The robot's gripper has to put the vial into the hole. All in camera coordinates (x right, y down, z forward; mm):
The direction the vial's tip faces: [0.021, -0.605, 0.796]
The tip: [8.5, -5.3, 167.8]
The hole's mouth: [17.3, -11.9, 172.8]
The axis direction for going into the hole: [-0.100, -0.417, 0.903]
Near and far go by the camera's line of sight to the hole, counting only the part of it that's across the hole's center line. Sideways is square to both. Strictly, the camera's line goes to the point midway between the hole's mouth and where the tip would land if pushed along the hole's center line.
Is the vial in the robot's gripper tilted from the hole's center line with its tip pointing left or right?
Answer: Right

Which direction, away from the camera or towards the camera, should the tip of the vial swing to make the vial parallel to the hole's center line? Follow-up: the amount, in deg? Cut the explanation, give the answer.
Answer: Away, 8.7 degrees

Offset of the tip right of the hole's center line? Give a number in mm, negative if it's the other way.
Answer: -10
